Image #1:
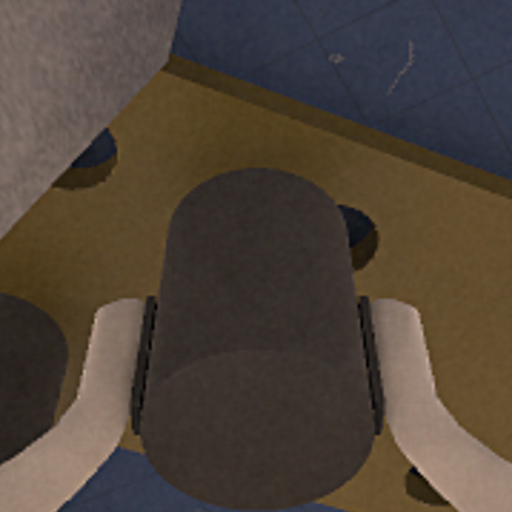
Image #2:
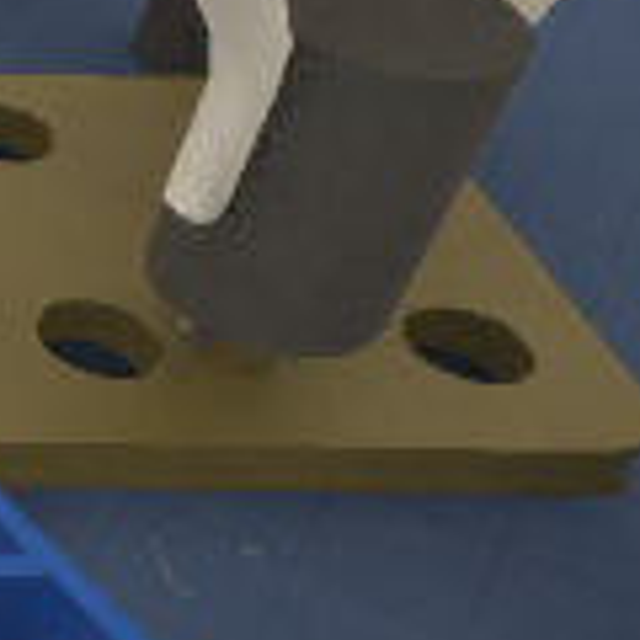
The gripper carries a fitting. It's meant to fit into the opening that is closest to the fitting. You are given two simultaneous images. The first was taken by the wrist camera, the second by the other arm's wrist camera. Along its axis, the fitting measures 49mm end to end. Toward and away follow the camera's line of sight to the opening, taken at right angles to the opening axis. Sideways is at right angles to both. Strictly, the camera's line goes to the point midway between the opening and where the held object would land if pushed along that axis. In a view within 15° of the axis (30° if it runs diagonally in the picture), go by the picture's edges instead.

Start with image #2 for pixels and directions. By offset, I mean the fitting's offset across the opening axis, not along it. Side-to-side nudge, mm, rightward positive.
-15.5 mm

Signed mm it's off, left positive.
-15.5 mm
